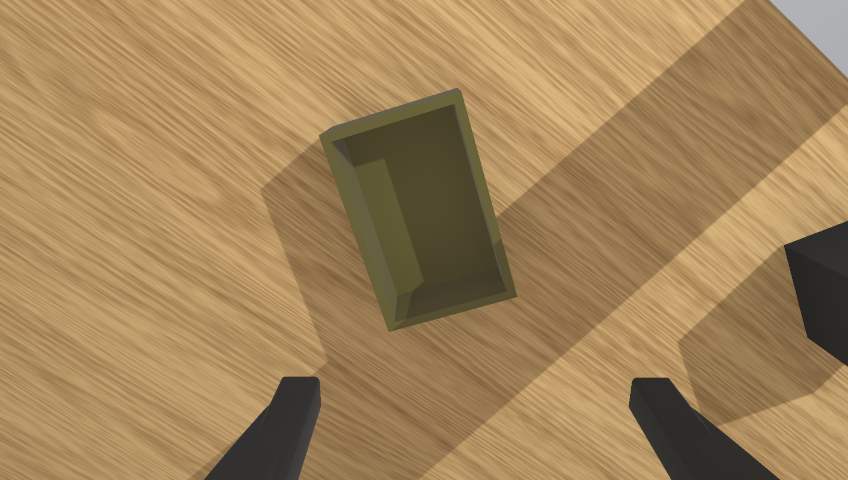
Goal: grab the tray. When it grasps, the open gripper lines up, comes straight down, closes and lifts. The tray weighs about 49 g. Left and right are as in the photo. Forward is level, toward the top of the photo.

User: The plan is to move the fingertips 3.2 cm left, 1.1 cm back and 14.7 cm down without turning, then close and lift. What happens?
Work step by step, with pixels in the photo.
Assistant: Open fingertips: (312, 235) and (449, 235)
Their height above the table: 2.0 cm
Way in: clear.
The fingers overlap it by 1.5 cm from their tips.
Width at the pads: 0.6 cm
Once gripped, the pads press on it head-on.
Weight: about 49 g
Center of mass: (422, 207), 2.9 cm horizontally from the middle of where it's gripped
The pads can hold that.
Answer: It's held firmly, and lifts cleanly.

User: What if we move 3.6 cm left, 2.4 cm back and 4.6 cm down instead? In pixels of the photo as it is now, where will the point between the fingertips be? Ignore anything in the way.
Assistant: (340, 376)

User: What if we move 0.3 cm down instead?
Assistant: (473, 383)

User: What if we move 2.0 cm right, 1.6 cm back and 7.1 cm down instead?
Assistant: (516, 314)

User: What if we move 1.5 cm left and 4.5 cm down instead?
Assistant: (410, 303)

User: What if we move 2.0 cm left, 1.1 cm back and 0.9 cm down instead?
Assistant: (381, 410)

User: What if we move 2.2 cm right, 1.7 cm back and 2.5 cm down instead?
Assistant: (549, 395)
